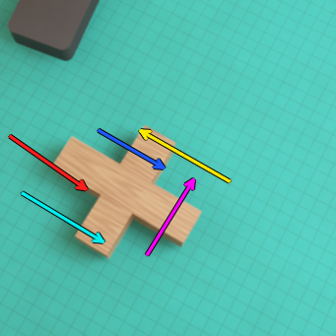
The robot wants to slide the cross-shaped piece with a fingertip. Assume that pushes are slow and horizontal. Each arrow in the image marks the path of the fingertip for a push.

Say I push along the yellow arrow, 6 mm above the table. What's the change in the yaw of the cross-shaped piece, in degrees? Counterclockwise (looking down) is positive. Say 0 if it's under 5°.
36
